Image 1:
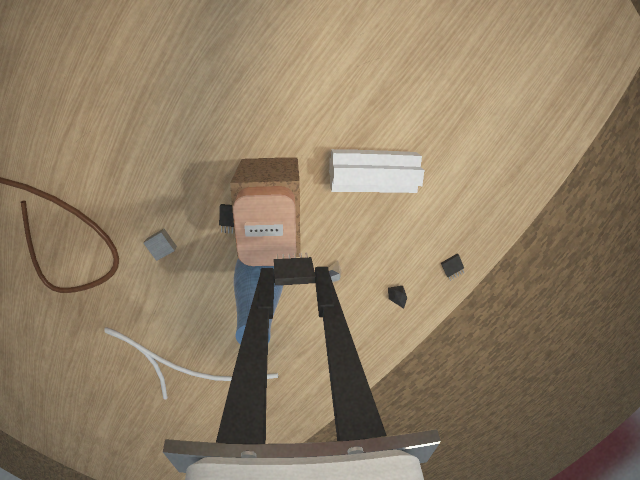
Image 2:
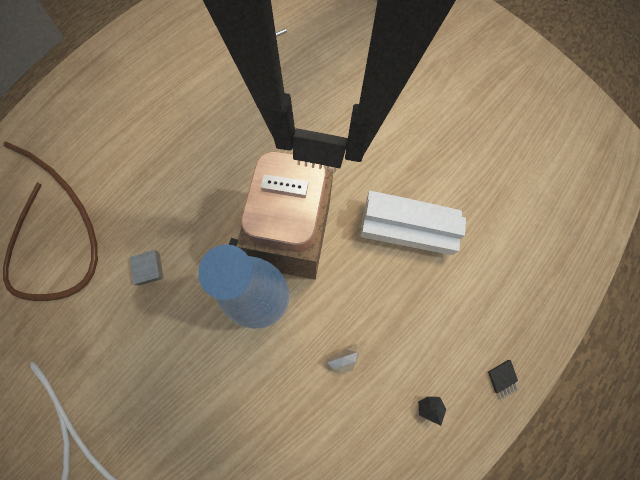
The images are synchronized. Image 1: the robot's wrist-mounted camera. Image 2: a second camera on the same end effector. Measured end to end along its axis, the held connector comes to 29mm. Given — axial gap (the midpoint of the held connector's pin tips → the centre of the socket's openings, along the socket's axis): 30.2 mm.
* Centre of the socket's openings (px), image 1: (263, 230)
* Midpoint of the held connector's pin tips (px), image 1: (291, 254)
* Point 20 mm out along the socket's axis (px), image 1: (261, 244)
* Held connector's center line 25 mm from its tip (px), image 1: (294, 277)
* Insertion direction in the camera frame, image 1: [-0.08, -0.47, 0.88]
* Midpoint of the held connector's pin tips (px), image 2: (316, 167)
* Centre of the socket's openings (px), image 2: (284, 184)
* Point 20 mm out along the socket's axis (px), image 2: (281, 168)
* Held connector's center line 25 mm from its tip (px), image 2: (320, 141)
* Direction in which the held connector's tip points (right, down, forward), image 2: [-0.07, 0.25, 0.97]
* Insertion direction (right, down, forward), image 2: [-0.02, 0.27, 0.96]
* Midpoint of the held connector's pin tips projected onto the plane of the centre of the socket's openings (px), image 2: (316, 192)
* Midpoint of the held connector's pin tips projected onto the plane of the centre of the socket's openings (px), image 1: (291, 231)
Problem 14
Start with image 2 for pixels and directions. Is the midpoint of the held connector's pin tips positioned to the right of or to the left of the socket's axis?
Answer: Right
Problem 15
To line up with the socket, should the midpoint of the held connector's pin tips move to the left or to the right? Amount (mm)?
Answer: Left, 17.4 mm
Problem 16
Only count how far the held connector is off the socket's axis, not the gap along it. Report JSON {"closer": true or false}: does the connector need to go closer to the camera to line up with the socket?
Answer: {"closer": false}
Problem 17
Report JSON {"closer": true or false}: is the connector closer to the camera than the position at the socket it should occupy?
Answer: {"closer": true}
